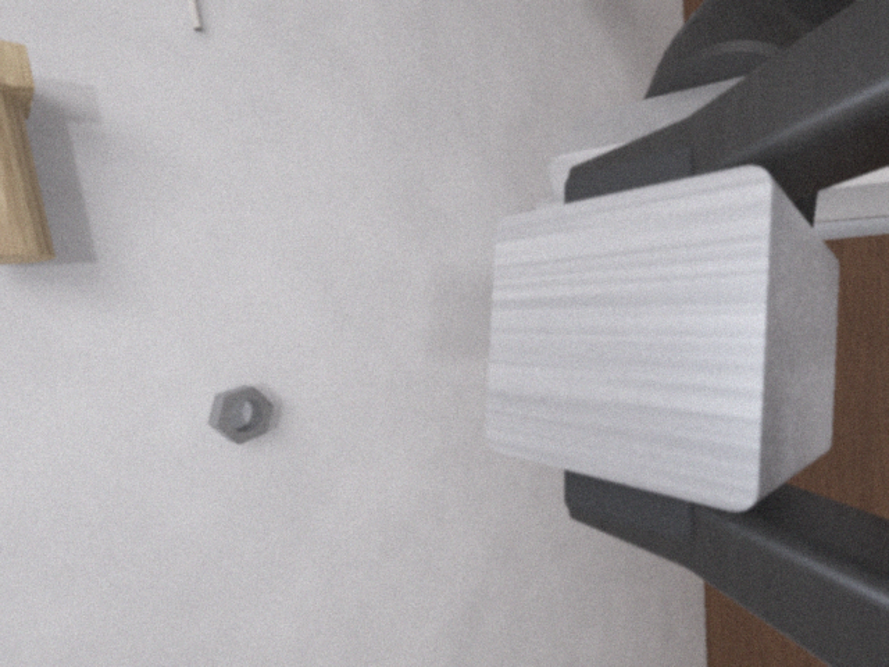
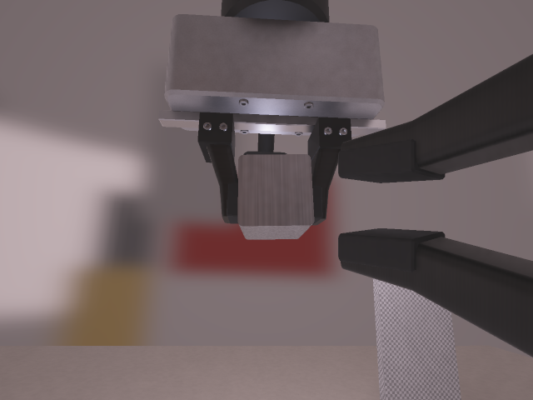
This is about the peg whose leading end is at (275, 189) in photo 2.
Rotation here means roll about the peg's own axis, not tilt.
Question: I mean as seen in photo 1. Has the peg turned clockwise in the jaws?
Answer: Yes
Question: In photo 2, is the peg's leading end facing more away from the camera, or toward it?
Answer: Toward
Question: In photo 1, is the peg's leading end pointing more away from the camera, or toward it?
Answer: Away
